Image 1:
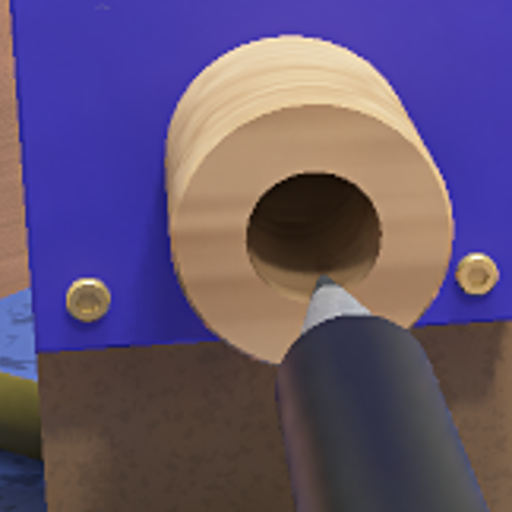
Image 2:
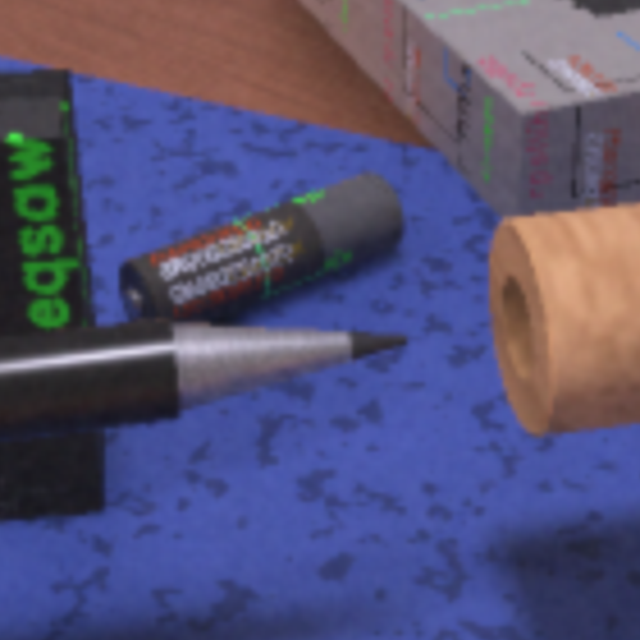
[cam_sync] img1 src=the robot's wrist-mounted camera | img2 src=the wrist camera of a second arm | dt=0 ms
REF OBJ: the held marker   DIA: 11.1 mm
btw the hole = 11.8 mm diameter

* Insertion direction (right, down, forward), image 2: [0.99, -0.10, 0.13]
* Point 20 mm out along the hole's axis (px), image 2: (344, 347)
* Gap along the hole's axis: 12.9 mm
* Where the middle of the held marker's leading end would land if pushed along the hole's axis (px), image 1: (311, 238)
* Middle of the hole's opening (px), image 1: (314, 237)
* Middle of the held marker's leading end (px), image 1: (323, 281)
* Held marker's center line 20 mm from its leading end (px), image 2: (229, 361)
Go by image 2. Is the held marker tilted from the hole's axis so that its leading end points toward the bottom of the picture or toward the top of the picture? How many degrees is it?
0°
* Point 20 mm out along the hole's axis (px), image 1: (334, 306)
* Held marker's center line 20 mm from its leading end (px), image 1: (346, 361)
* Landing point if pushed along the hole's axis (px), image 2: (516, 326)
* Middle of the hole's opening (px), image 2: (517, 326)
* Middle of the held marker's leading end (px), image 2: (405, 339)
